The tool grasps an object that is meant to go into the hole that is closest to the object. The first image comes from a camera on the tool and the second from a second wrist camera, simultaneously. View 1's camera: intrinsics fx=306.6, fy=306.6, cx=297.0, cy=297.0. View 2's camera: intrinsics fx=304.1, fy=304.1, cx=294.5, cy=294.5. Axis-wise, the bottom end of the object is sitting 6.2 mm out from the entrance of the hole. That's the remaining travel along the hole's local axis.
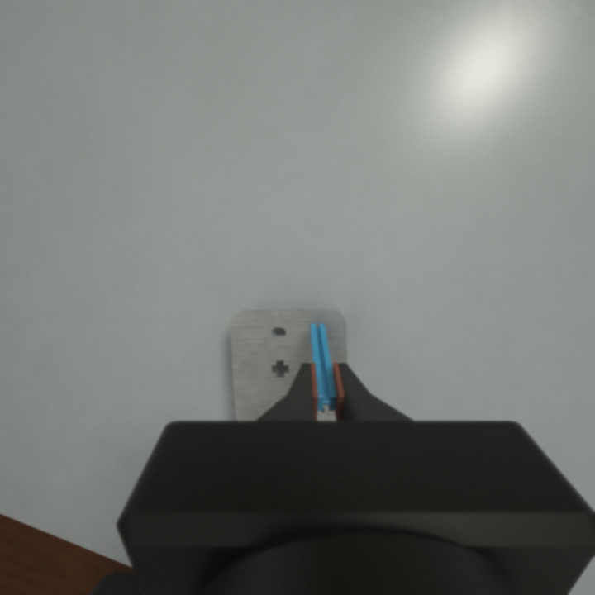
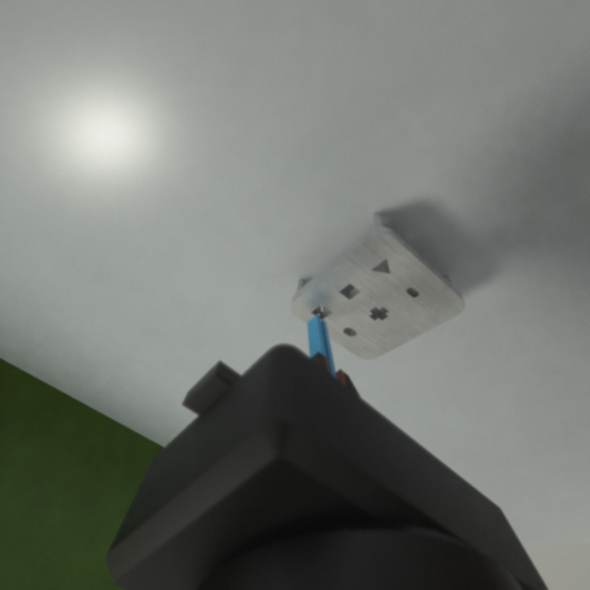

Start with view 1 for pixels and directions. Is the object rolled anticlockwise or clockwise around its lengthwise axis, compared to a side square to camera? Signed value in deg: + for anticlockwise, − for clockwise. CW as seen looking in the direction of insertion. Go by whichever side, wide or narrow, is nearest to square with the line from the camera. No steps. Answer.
-7

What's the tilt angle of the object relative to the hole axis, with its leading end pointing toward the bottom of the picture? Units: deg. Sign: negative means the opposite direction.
-18

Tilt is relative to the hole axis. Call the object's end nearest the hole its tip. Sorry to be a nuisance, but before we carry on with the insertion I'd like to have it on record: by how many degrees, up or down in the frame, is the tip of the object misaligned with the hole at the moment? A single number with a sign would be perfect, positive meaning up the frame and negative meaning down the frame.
+18°

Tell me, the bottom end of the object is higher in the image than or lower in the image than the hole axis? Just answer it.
higher

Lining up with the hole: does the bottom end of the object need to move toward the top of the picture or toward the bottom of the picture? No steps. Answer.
down

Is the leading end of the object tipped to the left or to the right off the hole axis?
left
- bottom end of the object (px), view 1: [317, 329]
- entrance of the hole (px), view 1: [317, 332]
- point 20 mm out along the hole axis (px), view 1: [315, 340]
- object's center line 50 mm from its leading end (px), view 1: [323, 383]
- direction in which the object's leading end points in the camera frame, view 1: [0.00, -0.40, 0.91]
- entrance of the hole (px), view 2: [321, 312]
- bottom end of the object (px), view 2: [316, 322]
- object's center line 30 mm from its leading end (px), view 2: [320, 350]
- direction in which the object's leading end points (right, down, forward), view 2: [0.00, -0.40, 0.91]
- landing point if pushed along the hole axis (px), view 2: [317, 315]
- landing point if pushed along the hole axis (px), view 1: [317, 326]

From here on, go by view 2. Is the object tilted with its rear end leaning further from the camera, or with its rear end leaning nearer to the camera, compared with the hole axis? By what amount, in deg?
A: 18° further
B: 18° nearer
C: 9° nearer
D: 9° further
B

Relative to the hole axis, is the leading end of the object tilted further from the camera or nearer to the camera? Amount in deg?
further, 18°
